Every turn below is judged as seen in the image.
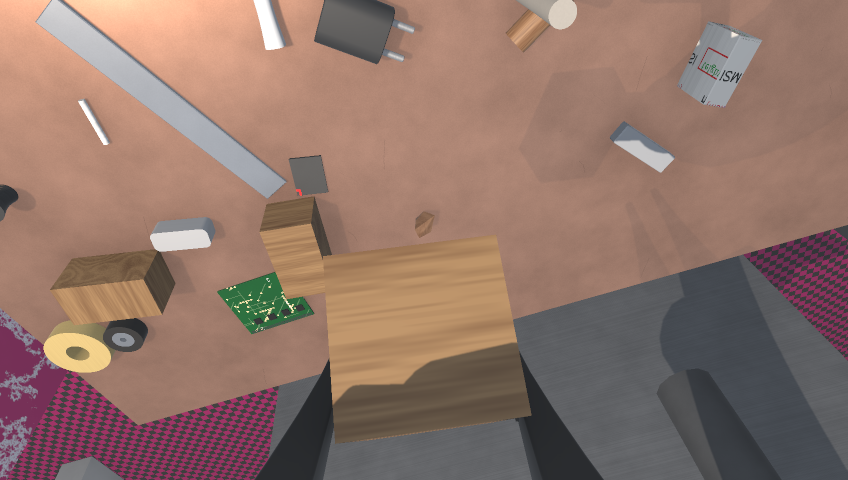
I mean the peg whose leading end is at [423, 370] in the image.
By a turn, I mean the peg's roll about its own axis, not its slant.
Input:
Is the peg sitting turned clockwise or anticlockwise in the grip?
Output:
Anticlockwise
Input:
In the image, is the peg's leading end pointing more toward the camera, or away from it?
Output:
Away
